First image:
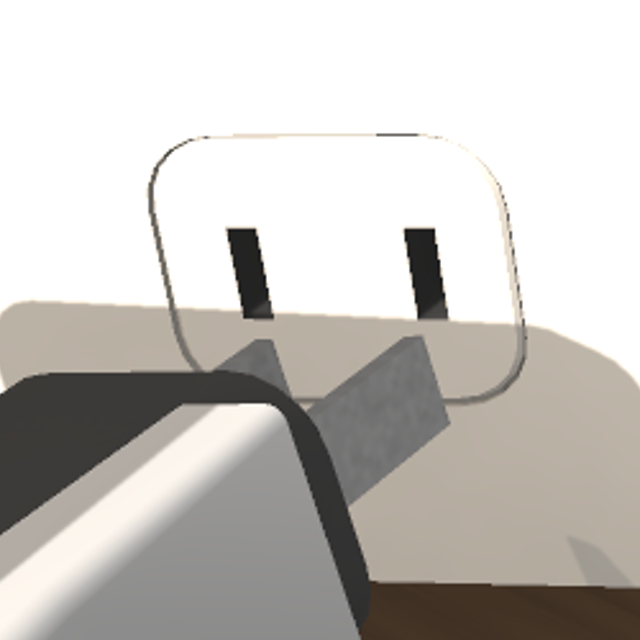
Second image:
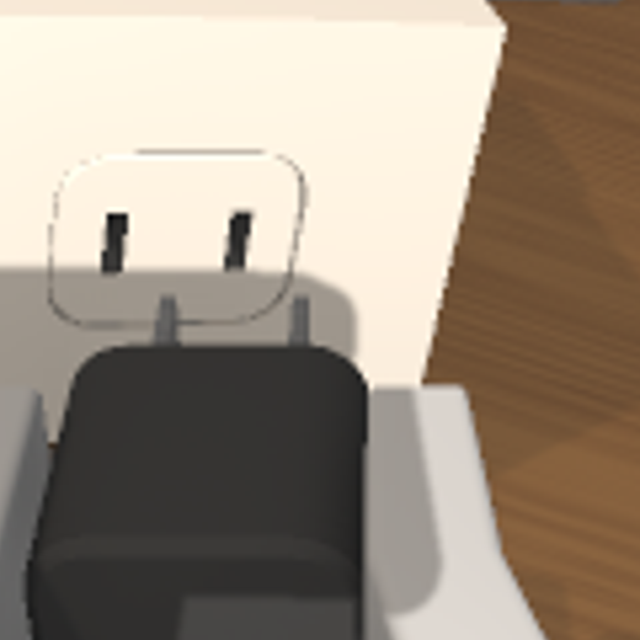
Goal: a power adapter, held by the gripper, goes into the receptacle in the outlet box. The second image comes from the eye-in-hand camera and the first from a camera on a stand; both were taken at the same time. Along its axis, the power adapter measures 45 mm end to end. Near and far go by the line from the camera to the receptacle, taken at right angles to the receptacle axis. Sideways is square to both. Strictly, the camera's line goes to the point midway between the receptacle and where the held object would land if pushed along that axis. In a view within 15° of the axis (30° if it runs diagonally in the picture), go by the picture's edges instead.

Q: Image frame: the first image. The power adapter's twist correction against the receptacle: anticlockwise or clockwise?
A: The twist correction is clockwise.
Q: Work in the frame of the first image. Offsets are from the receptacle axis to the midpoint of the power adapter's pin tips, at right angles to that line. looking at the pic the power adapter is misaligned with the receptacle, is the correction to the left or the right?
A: to the left
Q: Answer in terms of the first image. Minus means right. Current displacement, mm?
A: -4.8 mm
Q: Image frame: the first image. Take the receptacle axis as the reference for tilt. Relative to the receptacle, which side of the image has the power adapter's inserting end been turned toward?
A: Right
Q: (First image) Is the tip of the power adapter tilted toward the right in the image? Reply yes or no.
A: yes
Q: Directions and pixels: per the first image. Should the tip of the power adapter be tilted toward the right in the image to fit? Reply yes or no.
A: no
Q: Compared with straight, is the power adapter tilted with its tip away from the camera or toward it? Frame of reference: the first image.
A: It's tilted with its tip toward the camera.
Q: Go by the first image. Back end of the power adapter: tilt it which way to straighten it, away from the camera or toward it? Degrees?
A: Toward the camera, 10°
